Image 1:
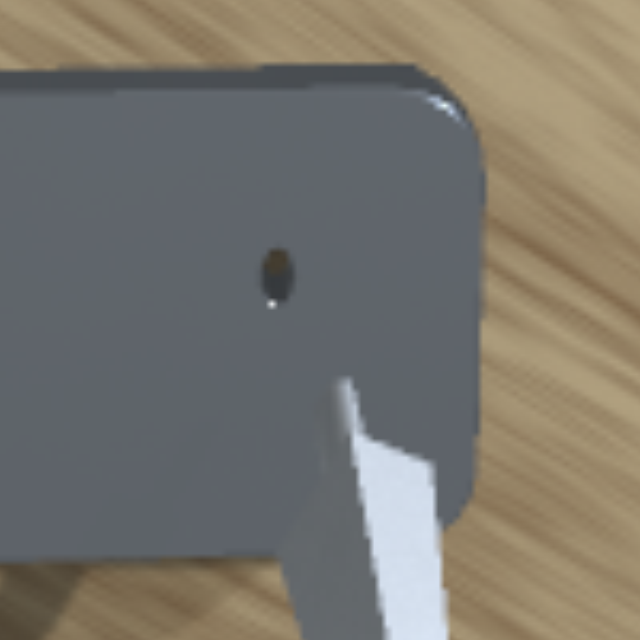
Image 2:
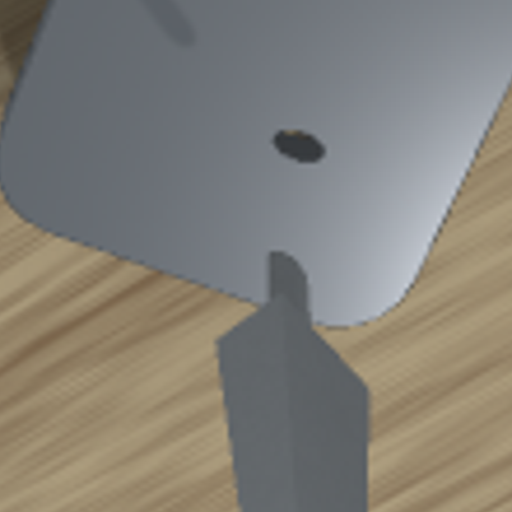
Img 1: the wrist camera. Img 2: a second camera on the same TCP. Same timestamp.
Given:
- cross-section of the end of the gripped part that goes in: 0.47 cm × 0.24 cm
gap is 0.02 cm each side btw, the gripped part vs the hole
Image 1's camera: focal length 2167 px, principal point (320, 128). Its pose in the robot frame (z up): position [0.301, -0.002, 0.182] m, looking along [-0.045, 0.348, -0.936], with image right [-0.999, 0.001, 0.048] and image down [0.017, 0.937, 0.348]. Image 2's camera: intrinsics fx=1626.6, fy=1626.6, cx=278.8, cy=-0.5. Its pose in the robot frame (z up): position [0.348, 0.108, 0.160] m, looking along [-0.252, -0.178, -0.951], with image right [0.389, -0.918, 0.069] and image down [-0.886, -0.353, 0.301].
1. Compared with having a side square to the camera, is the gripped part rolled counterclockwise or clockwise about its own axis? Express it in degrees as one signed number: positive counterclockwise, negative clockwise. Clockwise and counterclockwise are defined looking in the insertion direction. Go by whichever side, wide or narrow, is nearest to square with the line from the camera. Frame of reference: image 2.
36
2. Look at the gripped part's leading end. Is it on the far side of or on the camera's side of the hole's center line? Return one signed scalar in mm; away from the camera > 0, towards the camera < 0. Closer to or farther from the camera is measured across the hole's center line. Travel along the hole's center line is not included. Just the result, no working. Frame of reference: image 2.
2.3
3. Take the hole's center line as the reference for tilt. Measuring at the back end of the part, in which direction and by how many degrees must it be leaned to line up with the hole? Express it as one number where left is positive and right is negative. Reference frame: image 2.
-3°
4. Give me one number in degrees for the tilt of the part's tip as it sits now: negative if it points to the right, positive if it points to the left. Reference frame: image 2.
-3°
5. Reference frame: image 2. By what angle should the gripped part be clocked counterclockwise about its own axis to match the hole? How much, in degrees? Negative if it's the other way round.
28
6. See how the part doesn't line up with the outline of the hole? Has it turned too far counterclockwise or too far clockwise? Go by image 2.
clockwise
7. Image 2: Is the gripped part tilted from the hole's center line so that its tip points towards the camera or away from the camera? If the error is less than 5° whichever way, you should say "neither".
neither
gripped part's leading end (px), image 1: (332, 403)
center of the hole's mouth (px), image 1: (277, 277)
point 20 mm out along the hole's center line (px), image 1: (285, 386)
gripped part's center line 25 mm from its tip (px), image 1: (369, 592)
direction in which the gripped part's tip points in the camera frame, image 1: [-0.09, -0.38, 0.92]
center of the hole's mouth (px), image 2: (299, 146)
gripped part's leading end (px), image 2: (287, 270)
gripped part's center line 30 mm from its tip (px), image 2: (300, 485)
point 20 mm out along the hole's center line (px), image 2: (318, 237)
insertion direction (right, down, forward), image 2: [-0.07, -0.30, 0.95]
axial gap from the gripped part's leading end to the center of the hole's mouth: 20.4 mm
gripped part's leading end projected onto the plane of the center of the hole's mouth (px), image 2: (271, 173)
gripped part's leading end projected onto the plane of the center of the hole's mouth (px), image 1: (320, 291)
